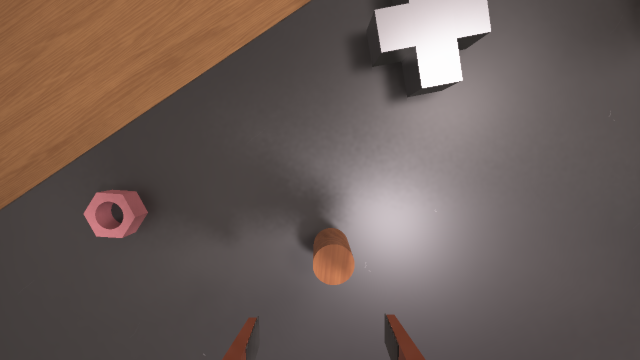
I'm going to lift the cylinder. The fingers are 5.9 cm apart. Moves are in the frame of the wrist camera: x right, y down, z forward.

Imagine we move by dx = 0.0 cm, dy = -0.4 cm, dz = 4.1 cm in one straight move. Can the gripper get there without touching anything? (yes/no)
yes

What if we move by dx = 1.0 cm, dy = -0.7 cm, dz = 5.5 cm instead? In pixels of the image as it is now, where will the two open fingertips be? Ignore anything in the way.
[290, 277] and [381, 275]

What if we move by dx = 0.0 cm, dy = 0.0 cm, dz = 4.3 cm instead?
[273, 295] and [369, 293]

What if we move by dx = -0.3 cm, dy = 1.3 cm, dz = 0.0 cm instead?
[252, 357] and [377, 354]

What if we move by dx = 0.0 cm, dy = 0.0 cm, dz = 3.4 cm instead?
[271, 301] and [372, 299]
